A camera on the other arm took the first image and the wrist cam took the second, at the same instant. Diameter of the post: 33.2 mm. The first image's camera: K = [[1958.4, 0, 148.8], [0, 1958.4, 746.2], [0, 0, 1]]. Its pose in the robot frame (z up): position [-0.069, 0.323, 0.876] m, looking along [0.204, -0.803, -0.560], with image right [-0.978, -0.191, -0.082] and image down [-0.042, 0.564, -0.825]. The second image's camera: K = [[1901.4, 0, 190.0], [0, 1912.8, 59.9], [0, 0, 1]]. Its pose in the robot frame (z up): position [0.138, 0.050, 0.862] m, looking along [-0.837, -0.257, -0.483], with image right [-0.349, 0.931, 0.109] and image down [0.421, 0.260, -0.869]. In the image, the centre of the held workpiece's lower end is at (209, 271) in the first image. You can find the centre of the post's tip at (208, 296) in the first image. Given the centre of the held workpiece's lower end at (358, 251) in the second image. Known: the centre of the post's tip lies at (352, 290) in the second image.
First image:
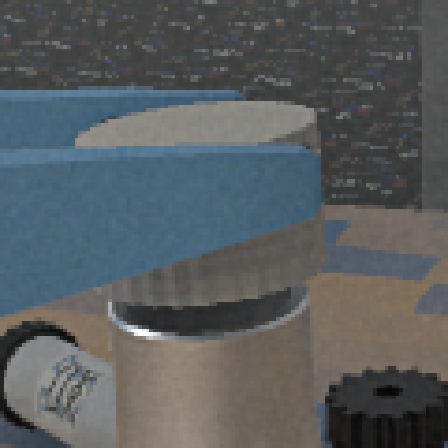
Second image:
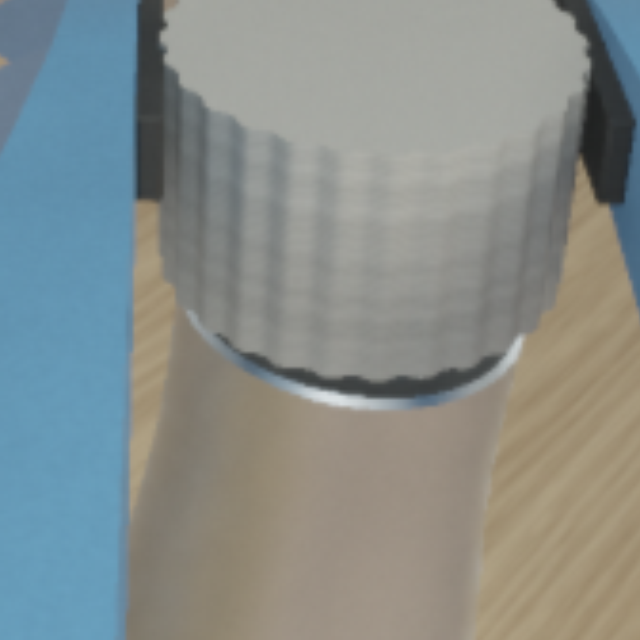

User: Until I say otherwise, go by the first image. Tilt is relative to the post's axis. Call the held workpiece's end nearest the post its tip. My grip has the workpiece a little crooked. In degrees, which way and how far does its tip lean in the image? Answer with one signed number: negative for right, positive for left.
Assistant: -2°

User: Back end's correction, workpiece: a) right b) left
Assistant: a

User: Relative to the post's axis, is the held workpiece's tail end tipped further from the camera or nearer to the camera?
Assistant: further

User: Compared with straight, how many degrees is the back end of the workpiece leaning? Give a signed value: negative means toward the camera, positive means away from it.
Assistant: +5°

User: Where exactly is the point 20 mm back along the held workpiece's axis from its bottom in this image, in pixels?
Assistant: (197, 145)

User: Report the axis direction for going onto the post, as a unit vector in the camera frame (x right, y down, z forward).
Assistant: [0.08, 0.82, 0.56]

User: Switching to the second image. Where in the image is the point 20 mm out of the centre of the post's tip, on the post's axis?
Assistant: (385, 109)

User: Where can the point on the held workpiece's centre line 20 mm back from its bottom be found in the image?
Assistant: (371, 66)

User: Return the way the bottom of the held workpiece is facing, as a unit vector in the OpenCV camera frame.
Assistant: [-0.01, 0.87, 0.50]

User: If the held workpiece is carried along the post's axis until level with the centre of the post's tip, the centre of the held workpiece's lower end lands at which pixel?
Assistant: (351, 287)

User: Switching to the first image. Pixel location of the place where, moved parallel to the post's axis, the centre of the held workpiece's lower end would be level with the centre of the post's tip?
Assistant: (210, 296)

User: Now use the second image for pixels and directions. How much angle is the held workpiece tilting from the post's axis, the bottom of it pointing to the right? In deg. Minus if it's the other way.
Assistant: +5

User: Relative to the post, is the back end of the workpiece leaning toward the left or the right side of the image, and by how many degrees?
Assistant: Toward the left side, 5 degrees
